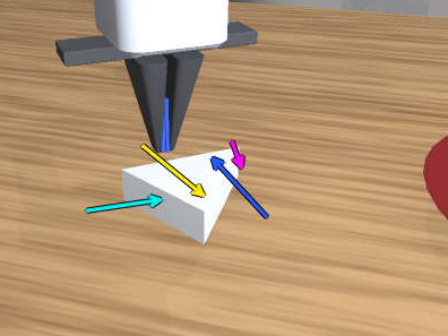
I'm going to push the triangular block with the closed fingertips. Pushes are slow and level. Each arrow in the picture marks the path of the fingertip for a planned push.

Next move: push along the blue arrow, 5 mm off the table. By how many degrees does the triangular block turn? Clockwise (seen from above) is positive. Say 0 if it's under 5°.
-29
